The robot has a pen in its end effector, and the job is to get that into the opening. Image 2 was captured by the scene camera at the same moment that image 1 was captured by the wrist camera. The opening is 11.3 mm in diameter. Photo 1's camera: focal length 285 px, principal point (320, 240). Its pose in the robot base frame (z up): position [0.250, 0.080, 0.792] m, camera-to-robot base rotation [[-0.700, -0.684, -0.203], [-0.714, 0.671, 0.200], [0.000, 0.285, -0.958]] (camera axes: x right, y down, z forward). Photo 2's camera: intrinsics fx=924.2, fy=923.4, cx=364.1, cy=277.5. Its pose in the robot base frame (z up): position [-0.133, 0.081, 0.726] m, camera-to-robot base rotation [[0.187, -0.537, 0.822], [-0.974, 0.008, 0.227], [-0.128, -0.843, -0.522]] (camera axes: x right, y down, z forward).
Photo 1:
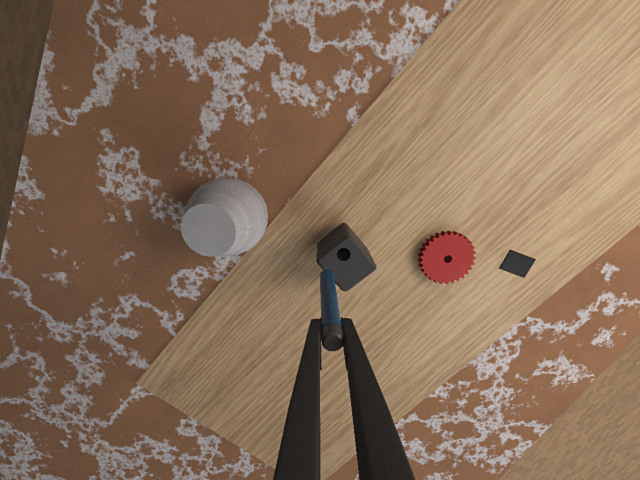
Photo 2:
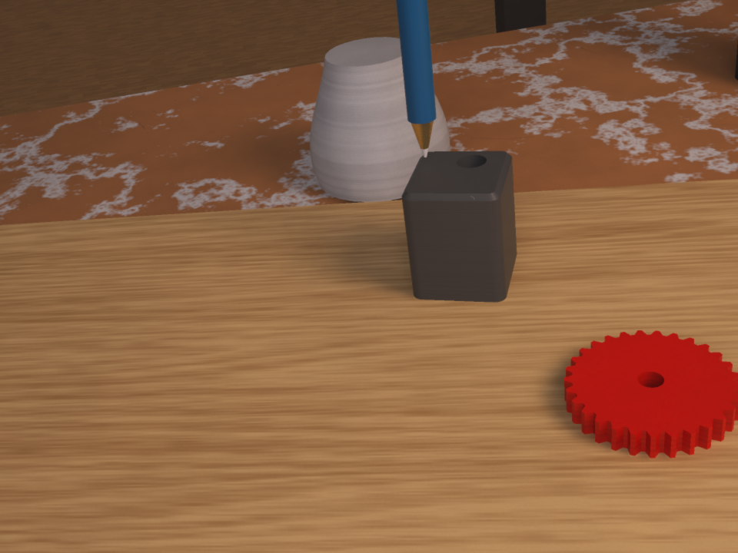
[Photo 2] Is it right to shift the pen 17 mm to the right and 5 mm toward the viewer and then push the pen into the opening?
Yes. It's already straight, so go ahead.
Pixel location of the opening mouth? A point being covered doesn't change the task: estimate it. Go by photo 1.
(343, 254)
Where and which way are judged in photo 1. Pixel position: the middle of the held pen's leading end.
(326, 268)
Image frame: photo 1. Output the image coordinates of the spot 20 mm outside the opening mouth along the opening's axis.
(345, 263)
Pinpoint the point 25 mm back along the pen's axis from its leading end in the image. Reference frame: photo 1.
(327, 280)
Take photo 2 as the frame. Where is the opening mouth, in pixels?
(471, 161)
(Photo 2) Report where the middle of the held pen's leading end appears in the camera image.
(425, 156)
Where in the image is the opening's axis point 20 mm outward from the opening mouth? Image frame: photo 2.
(467, 111)
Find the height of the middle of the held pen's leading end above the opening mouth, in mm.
2
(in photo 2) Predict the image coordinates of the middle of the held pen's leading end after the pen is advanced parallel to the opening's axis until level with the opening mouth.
(425, 160)
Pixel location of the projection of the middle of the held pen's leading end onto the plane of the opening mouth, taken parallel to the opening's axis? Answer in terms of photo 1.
(326, 267)
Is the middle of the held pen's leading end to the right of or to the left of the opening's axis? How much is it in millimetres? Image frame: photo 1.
15 mm left
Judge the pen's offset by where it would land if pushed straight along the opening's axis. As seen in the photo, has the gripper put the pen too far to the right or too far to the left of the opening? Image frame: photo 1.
It has put it too far to the left.
